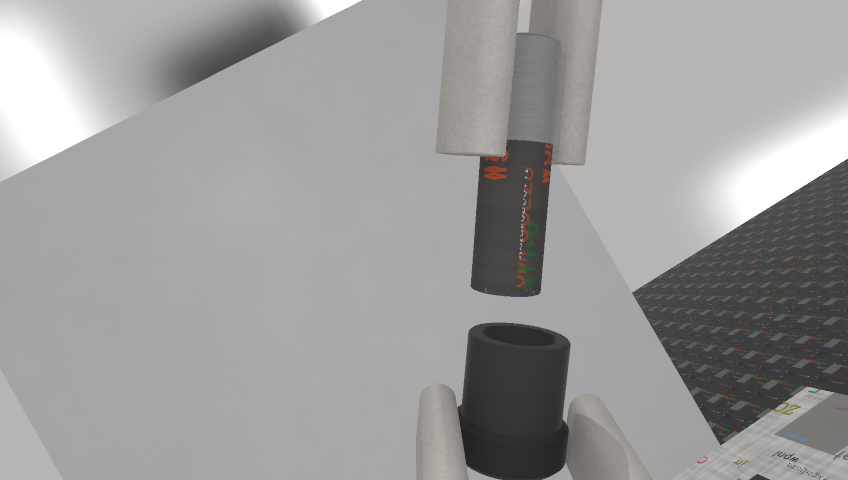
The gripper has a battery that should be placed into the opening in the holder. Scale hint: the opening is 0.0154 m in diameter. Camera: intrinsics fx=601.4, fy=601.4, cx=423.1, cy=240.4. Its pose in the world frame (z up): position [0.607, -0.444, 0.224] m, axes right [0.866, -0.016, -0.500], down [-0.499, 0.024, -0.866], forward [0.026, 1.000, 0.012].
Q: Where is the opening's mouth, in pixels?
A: [519, 335]
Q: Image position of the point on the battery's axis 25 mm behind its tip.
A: [514, 168]
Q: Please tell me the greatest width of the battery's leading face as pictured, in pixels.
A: 70 px
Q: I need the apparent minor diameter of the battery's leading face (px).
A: 11 px
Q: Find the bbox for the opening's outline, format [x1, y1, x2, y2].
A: [481, 325, 556, 346]
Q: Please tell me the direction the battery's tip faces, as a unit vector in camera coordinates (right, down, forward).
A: [-0.06, 0.99, 0.09]
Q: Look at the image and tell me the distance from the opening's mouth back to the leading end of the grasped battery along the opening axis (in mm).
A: 8.8 mm
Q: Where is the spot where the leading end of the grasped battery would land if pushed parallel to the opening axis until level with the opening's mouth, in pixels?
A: [501, 332]
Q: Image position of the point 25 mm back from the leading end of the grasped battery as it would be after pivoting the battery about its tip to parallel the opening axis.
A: [517, 168]
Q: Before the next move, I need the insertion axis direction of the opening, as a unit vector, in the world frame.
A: [-0.56, 0.14, -0.82]
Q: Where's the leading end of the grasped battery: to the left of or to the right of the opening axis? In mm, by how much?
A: Left, 3.7 mm
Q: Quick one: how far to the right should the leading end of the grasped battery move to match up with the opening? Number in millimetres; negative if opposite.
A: 3.7
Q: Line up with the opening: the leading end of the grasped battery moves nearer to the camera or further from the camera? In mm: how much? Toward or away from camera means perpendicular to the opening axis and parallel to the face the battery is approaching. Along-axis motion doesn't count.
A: Nearer, 0.2 mm
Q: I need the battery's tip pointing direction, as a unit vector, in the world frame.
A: [-0.55, 0.12, -0.83]
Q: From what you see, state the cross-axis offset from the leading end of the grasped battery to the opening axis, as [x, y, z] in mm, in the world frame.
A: [2.9, -0.8, -2.1]
